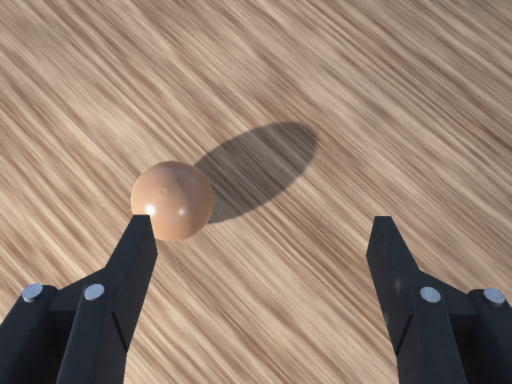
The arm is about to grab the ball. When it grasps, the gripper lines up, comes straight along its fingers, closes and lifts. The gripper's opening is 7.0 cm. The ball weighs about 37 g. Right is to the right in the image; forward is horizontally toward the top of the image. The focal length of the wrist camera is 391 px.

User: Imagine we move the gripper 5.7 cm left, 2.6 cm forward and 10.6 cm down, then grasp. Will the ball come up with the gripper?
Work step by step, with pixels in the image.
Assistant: Open fingertips: [108, 213] and [224, 214]
Their height above the table: 2.4 cm
Way in: clear.
The fingers overlap it by 1.8 cm from their tips.
Width at the pads: 4.6 cm
Once gripped, the pads press on it about 20° from head-on.
Weight: about 37 g
Center of mass: [173, 200]
The pads can hold that.
Answer: Yes
